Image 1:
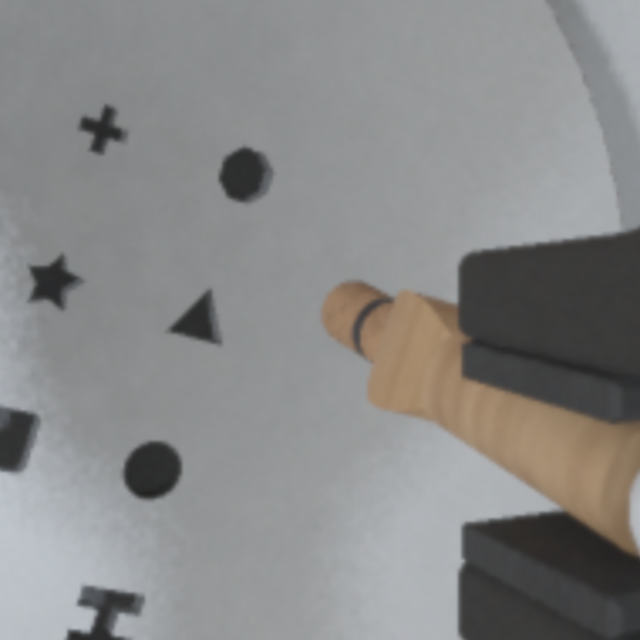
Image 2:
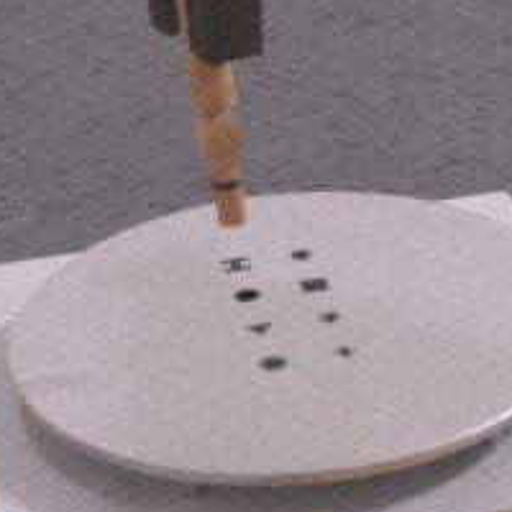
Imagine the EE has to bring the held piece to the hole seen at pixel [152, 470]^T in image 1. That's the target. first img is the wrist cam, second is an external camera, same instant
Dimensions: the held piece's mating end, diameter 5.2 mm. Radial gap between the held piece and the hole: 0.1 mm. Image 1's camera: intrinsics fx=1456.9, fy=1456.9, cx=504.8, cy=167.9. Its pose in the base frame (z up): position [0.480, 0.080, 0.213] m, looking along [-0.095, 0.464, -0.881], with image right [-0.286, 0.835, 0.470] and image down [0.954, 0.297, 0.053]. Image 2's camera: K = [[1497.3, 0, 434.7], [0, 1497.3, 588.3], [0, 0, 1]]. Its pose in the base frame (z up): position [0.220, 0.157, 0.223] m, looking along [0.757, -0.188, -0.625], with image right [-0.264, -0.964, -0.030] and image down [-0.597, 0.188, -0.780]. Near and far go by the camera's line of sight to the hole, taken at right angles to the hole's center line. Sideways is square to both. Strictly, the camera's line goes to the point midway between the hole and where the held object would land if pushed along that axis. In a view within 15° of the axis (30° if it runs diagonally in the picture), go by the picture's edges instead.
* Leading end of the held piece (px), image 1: (350, 311)
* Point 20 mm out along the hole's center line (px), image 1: (214, 527)
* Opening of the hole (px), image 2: (247, 295)
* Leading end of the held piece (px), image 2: (232, 222)
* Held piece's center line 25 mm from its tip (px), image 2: (212, 87)
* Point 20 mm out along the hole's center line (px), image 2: (236, 205)
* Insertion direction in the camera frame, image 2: [0.03, 0.78, 0.63]
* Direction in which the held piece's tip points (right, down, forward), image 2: [0.07, 0.82, 0.57]
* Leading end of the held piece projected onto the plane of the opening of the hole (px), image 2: (247, 344)
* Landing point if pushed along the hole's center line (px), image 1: (250, 274)
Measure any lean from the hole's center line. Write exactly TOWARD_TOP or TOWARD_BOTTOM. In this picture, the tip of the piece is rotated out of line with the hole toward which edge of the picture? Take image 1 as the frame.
TOWARD_TOP
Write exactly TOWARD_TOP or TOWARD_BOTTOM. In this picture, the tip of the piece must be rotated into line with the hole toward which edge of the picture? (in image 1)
TOWARD_BOTTOM
